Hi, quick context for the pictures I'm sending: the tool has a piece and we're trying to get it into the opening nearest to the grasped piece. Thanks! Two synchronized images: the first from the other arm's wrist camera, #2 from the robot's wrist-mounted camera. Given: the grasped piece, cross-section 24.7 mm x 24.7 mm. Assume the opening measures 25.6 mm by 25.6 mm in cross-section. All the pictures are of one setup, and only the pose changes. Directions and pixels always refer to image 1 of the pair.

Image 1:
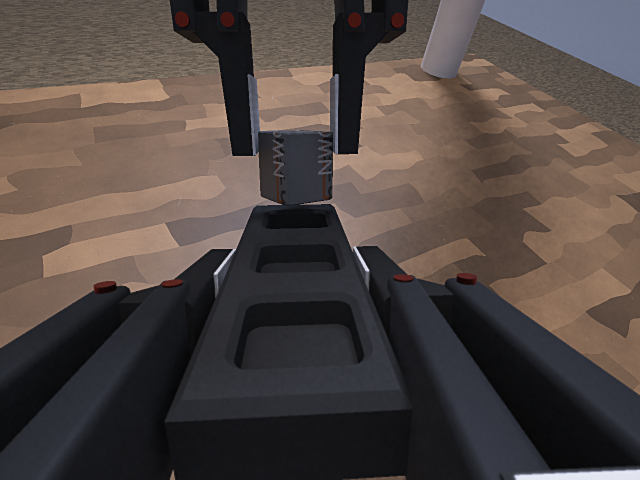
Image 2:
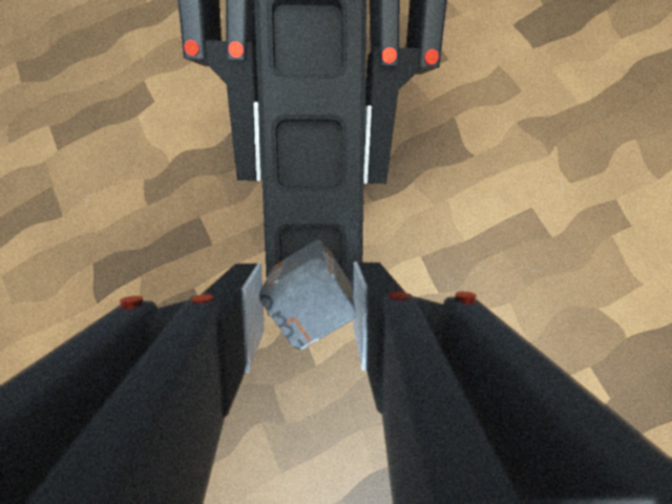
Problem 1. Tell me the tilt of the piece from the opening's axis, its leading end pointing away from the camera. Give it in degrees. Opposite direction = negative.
-1

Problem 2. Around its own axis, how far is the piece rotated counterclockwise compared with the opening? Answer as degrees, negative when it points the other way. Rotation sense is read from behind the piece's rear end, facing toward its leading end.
32

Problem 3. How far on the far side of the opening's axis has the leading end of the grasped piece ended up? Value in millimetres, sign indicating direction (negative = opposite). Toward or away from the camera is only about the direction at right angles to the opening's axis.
6.5

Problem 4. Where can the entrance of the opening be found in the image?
(296, 218)

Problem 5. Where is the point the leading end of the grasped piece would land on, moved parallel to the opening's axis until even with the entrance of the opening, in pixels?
(296, 214)

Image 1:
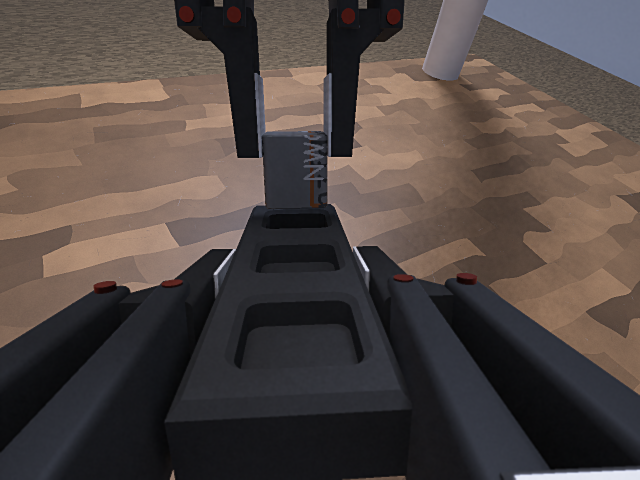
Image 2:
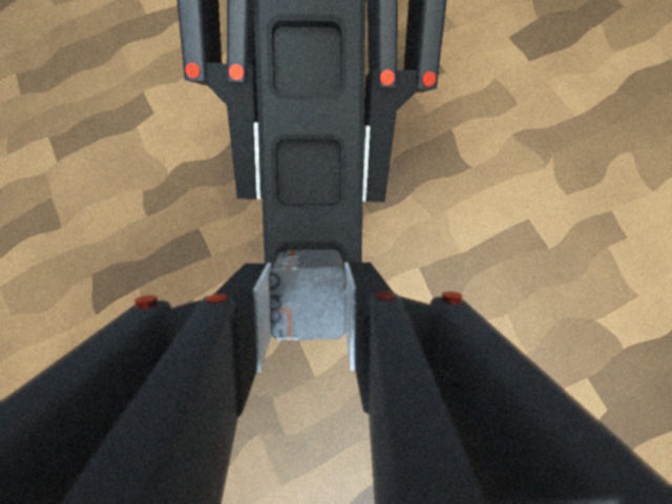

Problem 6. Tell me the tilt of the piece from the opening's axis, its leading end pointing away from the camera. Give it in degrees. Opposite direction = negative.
0

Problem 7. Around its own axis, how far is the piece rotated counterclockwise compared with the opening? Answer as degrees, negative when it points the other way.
0

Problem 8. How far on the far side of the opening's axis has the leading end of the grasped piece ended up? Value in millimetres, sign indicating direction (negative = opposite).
0.0

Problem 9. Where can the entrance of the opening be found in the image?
(296, 218)

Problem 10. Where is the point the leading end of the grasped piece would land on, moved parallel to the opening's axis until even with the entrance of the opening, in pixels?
(296, 218)
